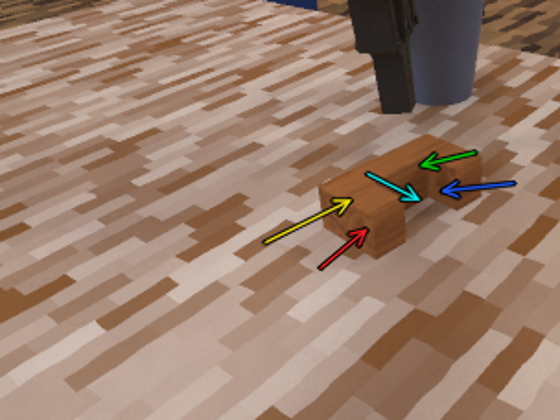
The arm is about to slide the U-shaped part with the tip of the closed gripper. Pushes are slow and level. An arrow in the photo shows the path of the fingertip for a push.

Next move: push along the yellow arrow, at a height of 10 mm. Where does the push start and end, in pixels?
From (265, 242) to (349, 200)

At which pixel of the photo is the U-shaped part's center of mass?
(399, 189)

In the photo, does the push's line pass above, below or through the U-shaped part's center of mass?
Above it

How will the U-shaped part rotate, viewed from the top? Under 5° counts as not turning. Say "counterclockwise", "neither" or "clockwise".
clockwise
